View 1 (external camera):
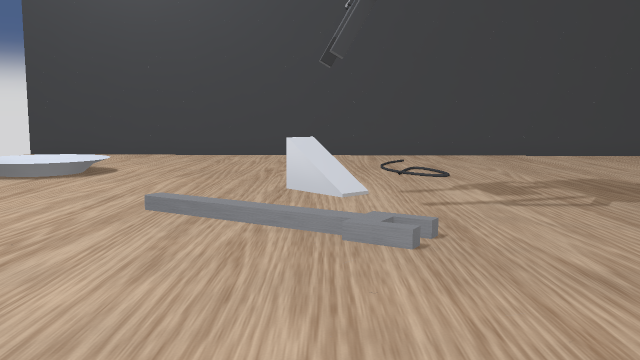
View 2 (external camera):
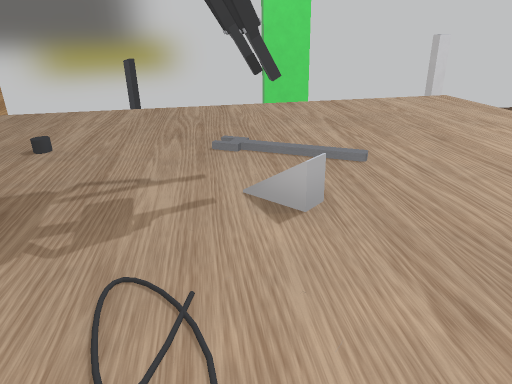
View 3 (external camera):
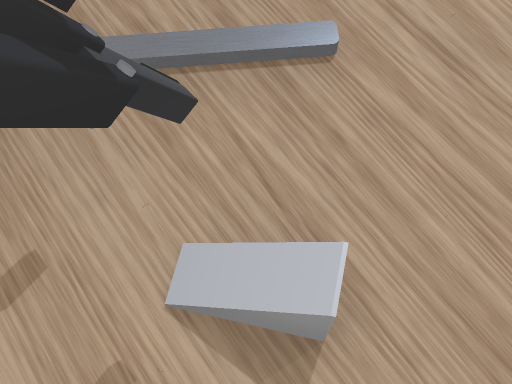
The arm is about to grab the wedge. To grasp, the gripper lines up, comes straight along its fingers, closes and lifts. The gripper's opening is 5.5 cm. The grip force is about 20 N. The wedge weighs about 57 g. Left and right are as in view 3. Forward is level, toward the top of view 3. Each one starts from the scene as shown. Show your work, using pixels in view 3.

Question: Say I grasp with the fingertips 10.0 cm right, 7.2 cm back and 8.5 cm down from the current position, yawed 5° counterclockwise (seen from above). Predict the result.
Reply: Open fingertips: [329, 265] and [432, 350]
Their height above the table: 2.5 cm
Way in: a finger hits the wedge at [310, 277].
Answer: A finger hits the wedge on the way in.

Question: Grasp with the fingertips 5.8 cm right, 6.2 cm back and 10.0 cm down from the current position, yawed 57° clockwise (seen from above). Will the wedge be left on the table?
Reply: Open fingertips: [265, 353] and [294, 240]
Their height above the table: 1.1 cm
Way in: clear.
The fingers overlap it by 2.1 cm from their tips.
Width at the pads: 3.1 cm
Once gripped, the pads press on it head-on.
Weight: about 57 g
Center of mass: [274, 286]
The pads can hold that.
Answer: No.

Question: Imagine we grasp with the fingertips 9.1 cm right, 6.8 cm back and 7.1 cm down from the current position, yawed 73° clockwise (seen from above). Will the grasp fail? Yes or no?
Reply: Open fingertips: [332, 348] and [390, 236]
Their height above the table: 3.9 cm
Way in: clear.
The fingers overlap it by 1.4 cm from their tips.
They meet a corner or a slope.
That's too steep for friction to hold.
Answer: Yes

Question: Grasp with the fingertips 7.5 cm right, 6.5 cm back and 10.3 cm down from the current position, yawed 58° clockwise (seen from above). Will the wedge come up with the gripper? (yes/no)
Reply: Open fingertips: [303, 360] and [329, 247]
Their height above the table: 0.8 cm
Way in: clear.
The fingers overlap it by 3.3 cm from their tips.
Width at the pads: 3.1 cm
Once gripped, the pads press on it head-on.
Weight: about 57 g
Center of mass: [274, 286]
The pads can hold that.
Answer: yes

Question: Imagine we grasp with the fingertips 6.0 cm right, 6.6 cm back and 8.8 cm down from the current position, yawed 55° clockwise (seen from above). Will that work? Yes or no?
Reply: Open fingertips: [272, 357] and [297, 237]
Their height above the table: 2.3 cm
Way in: clear.
The fingers overlap it by 1.2 cm from their tips.
Width at the pads: 3.0 cm
Once gripped, the pads press on it head-on.
Weight: about 57 g
Center of mass: [274, 286]
The pads can hold that.
Answer: Yes
